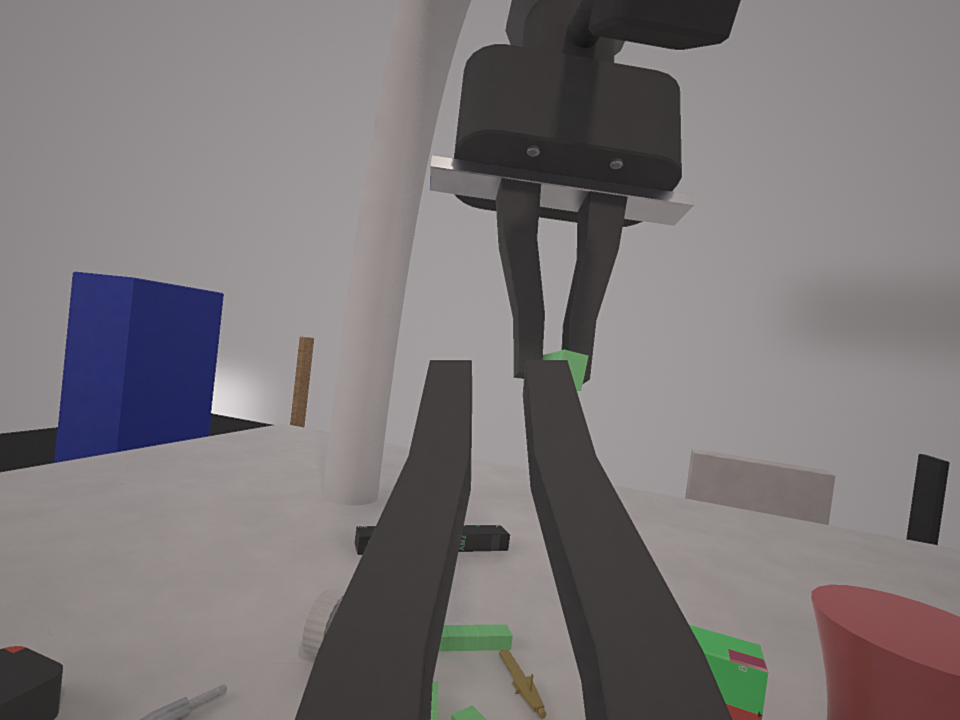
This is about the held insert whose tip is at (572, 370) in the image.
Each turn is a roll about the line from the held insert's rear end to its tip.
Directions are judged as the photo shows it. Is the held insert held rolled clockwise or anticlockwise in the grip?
clockwise
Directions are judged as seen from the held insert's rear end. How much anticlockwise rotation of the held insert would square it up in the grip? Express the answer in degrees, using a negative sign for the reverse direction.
-6.7
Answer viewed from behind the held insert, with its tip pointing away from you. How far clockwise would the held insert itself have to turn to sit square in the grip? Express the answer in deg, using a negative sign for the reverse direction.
6.7
